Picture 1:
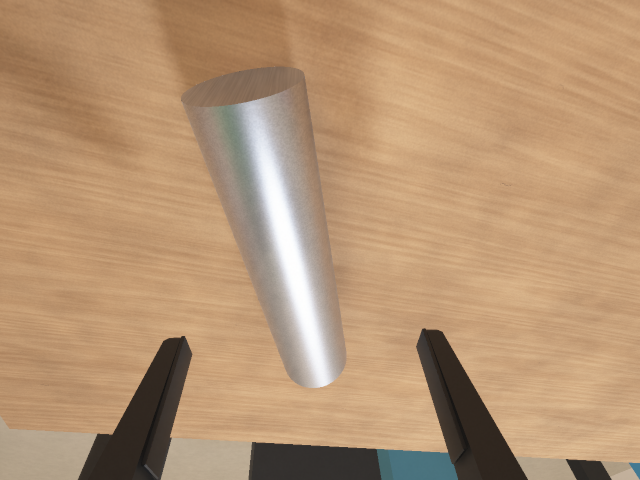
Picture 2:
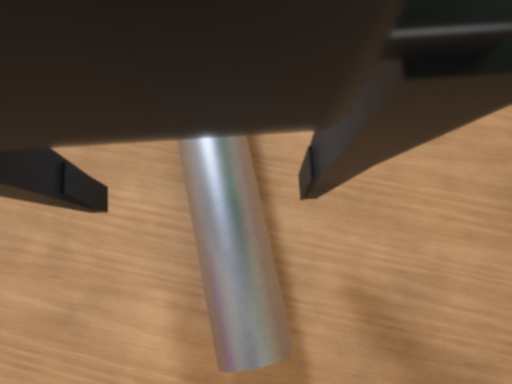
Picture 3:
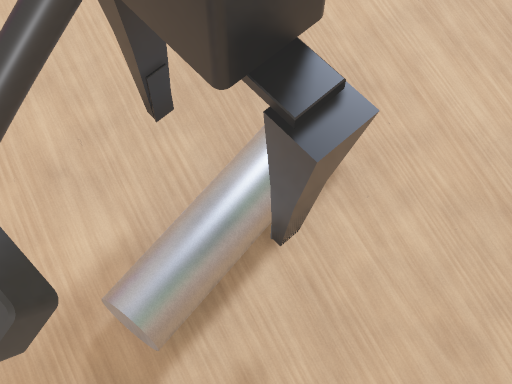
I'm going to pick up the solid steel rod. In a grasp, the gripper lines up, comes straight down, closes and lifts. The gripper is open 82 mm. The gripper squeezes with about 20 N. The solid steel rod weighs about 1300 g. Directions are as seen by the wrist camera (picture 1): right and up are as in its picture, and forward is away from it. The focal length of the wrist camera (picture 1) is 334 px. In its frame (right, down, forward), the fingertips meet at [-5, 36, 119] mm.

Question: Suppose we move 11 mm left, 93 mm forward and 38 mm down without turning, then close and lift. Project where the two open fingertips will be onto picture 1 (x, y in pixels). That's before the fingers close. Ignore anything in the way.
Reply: [229, 358] and [359, 353]

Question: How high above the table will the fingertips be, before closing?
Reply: 10 mm

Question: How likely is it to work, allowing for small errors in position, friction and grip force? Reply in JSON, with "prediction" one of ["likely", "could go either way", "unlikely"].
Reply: {"prediction": "unlikely"}

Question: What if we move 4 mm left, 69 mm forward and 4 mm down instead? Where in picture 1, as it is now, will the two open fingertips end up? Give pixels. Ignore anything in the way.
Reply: [230, 314] and [375, 309]

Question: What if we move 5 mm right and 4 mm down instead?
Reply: [202, 355] and [431, 347]

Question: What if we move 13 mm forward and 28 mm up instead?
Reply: [202, 262] and [408, 258]

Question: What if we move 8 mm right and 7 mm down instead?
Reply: [210, 363] and [439, 355]
